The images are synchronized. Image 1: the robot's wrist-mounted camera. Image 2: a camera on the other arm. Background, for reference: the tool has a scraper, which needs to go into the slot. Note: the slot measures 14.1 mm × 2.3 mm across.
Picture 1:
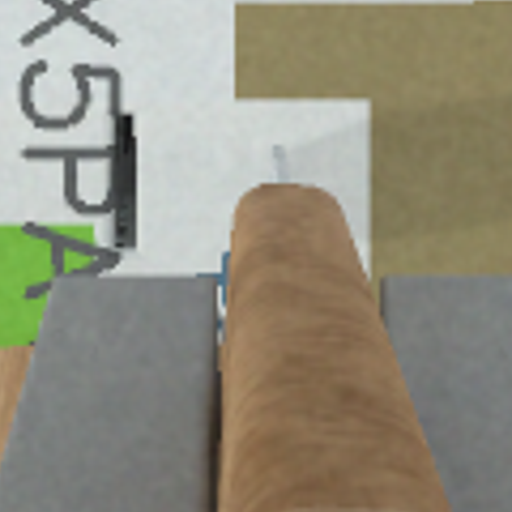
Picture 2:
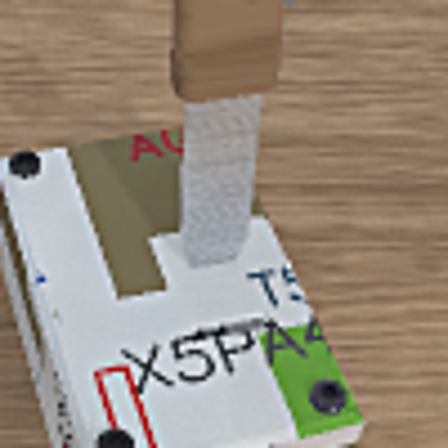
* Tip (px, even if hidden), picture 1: [271, 198]
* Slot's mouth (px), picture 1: [124, 183]
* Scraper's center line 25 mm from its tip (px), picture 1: [276, 241]
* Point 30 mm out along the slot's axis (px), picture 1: [109, 255]
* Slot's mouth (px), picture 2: [229, 326]
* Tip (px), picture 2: [213, 264]
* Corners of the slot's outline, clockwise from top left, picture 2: [191, 329], [262, 314], [267, 323], [195, 339]
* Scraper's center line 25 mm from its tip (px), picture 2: [218, 176]
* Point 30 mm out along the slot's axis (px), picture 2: [248, 217]
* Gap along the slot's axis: 0.4 mm
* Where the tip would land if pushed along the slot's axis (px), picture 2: [212, 265]
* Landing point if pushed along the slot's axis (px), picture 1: [271, 197]
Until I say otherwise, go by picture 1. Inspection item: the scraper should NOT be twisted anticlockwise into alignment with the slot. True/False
False
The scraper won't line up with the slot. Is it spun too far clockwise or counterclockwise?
It's spun 4° too far clockwise.
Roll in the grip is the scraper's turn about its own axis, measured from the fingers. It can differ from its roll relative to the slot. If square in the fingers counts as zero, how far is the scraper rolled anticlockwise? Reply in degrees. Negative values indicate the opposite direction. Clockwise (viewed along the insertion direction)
-4
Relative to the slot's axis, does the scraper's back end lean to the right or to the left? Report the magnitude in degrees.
1 degree left
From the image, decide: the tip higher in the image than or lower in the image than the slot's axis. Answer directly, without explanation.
Lower
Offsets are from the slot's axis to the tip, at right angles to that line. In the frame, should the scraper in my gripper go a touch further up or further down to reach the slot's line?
up
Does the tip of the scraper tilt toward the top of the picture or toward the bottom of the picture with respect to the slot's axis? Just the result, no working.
Down
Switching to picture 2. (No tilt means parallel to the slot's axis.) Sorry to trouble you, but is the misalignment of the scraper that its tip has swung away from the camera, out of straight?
Yes
